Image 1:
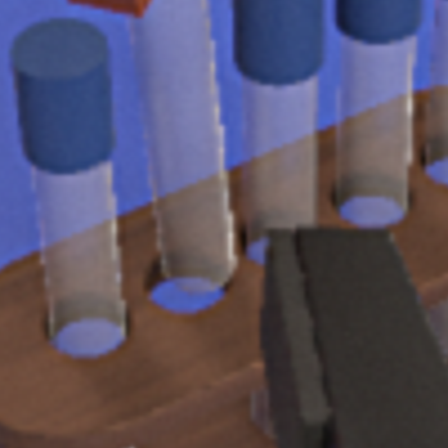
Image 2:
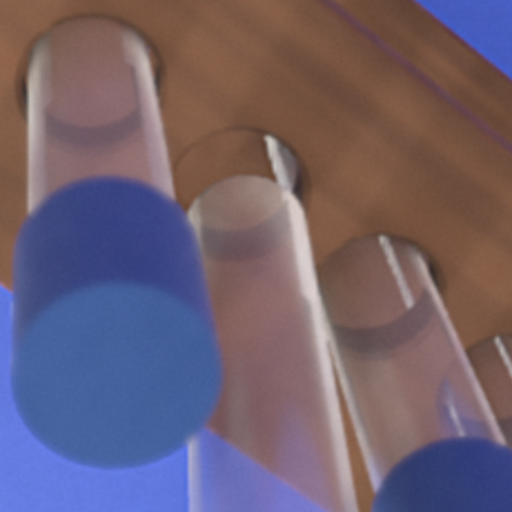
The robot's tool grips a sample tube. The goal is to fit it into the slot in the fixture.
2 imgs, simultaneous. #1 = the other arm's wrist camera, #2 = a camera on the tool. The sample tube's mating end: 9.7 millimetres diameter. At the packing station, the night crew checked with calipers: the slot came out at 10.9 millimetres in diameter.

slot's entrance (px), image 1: (186, 279)
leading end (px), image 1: (199, 268)
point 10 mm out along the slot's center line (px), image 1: (183, 225)
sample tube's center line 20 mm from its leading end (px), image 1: (186, 163)
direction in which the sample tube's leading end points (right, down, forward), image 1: [0.11, 0.72, 0.69]
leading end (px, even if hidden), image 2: (245, 227)
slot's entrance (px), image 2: (237, 195)
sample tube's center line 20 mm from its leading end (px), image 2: (256, 339)
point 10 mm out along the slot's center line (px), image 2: (251, 248)
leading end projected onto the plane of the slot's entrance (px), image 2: (242, 215)
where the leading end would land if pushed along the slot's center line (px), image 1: (199, 280)

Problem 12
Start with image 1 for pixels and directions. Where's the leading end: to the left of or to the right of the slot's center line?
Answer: right

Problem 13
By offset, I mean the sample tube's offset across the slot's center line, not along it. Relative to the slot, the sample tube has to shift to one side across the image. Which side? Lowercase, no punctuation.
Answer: left

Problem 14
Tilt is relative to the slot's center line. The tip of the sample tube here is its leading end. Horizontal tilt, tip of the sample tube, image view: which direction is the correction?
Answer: Left

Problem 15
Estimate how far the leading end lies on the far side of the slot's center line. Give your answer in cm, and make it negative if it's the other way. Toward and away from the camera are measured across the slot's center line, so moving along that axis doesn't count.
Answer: -0.03

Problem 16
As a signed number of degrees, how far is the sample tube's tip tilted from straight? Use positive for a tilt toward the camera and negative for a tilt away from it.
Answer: -3°
